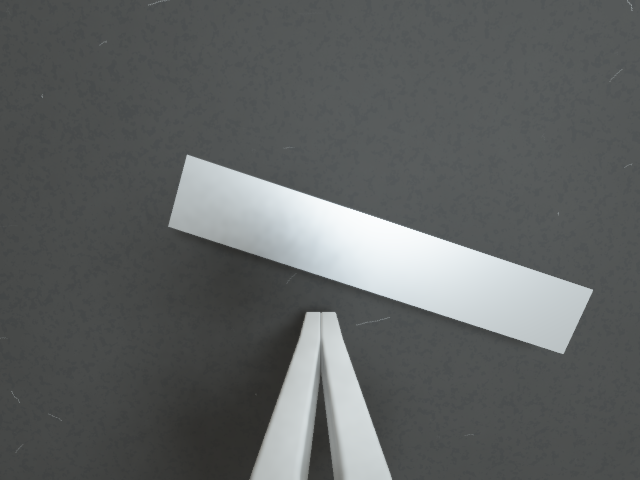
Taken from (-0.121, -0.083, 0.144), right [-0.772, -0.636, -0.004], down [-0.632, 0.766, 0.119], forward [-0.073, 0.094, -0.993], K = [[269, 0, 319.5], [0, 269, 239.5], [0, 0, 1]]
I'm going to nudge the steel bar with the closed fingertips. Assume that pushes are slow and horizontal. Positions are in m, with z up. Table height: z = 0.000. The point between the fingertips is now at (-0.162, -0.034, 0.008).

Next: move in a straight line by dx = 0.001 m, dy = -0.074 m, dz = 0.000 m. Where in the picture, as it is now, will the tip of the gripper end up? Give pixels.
(412, 219)

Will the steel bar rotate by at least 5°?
No.
